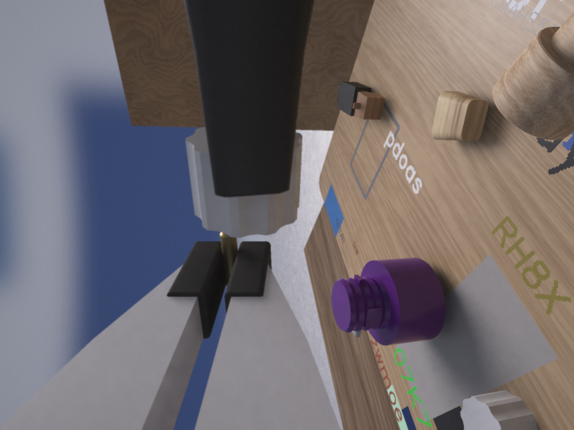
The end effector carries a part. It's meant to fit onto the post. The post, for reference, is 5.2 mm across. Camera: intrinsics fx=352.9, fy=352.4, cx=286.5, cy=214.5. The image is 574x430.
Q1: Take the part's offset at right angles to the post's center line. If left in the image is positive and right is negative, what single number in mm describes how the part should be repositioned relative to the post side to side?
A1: +6.7 mm
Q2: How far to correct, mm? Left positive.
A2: 6.7 mm
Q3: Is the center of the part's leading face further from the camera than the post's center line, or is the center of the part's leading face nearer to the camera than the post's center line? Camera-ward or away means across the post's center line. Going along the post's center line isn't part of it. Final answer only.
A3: Nearer
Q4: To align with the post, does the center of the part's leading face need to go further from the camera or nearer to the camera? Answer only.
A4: Further
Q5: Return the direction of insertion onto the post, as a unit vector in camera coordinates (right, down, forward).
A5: [0.02, 0.88, 0.47]
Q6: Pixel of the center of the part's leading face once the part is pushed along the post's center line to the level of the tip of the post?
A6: (250, 241)
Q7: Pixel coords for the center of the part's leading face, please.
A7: (247, 208)
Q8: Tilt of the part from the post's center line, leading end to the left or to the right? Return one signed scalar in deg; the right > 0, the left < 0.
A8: -2
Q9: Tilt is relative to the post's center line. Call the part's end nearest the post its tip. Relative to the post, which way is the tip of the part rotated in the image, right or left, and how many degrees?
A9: Left, 2 degrees
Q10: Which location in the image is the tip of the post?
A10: (227, 231)
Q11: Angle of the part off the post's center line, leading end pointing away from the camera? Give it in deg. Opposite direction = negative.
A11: 3
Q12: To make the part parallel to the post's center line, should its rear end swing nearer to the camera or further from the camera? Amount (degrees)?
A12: Further, 3 degrees
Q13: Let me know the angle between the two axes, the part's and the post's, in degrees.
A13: 3 degrees
